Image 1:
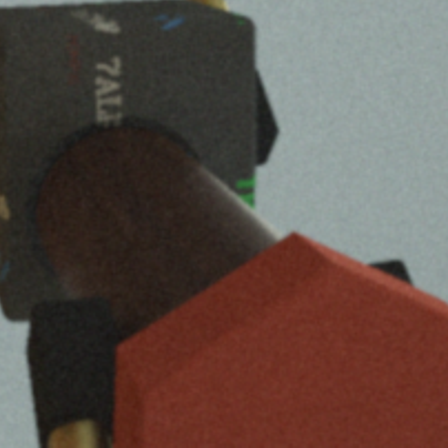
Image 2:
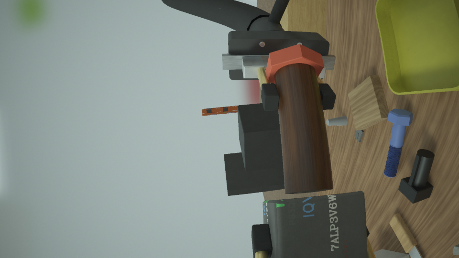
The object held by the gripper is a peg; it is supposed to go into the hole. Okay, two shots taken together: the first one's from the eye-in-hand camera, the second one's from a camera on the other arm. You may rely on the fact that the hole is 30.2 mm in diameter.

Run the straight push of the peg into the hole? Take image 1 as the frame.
Not yet. Shift the peg 0.6 mm right and 0.8 mm down in the image. Then slide it straight in.
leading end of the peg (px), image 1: (120, 209)
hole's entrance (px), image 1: (119, 209)
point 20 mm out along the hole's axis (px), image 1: (147, 241)
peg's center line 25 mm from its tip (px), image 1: (156, 255)
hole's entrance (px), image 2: (308, 197)
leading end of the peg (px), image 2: (309, 191)
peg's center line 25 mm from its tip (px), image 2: (305, 152)
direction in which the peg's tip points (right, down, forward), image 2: [0.03, 0.95, -0.32]
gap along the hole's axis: 3.3 mm
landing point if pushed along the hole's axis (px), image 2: (309, 197)
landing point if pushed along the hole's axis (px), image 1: (116, 205)
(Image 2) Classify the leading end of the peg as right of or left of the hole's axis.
right
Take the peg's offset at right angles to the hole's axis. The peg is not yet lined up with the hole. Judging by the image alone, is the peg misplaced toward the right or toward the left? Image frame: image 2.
Toward the right
